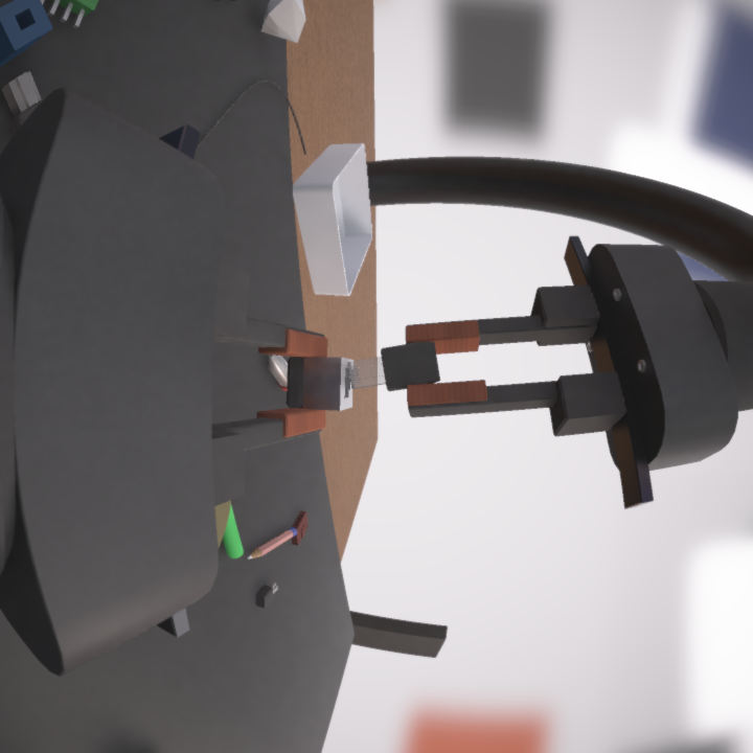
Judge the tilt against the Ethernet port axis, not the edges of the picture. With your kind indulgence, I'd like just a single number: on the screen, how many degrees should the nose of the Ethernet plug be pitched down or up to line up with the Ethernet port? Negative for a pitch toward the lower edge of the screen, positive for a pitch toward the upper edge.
+11°

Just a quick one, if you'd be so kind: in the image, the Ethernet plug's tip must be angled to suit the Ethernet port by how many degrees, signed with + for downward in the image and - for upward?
-11°

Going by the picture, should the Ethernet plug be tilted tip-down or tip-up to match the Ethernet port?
tip-up

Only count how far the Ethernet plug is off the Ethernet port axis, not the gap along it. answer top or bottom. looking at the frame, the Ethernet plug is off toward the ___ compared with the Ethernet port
top

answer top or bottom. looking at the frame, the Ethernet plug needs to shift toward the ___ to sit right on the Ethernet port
bottom
